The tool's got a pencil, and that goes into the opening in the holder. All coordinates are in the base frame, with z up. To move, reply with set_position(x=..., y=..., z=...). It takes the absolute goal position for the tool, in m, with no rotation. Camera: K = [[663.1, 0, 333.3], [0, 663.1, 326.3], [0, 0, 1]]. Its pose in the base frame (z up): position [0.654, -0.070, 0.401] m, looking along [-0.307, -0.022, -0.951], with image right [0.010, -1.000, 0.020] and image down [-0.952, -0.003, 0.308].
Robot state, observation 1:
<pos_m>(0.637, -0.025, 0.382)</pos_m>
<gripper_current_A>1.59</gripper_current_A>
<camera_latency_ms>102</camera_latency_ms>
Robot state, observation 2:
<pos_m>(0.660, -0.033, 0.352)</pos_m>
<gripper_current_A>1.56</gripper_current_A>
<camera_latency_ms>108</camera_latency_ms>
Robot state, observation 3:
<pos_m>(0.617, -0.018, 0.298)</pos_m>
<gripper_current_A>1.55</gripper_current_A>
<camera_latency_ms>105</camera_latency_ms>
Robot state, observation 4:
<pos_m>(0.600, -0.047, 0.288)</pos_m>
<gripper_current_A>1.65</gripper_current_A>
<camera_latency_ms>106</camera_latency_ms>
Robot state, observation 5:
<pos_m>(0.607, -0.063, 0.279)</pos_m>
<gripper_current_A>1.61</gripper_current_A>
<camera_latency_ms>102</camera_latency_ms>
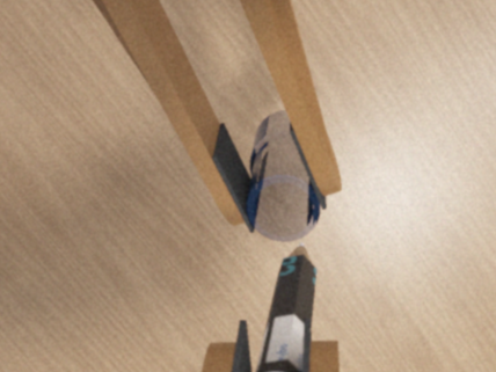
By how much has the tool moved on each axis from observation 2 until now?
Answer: (-0.053, -0.030, -0.073)
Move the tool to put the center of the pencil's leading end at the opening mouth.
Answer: set_position(x=0.617, y=-0.058, z=0.280)
